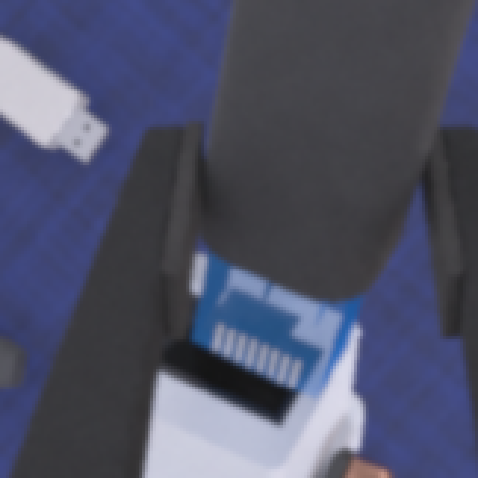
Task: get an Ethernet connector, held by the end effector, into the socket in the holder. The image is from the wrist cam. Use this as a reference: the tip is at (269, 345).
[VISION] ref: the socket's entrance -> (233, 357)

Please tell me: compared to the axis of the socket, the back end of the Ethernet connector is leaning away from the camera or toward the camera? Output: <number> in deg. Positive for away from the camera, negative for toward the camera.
8

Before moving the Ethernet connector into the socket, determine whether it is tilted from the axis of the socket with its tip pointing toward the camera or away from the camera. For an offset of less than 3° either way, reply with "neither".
Toward

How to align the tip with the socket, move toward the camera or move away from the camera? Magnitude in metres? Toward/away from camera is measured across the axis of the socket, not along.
Away, 0.001 m

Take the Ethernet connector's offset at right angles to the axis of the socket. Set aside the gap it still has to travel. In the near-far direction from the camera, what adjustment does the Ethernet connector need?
Move it farther from the camera.

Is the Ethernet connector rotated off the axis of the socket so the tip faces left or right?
Left

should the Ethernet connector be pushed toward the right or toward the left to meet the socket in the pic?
toward the left

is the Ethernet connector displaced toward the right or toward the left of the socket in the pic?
toward the right

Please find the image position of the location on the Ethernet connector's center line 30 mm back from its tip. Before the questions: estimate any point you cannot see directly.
(335, 84)

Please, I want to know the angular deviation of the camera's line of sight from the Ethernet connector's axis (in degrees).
39°

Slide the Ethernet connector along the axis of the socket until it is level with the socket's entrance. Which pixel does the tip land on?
(269, 364)
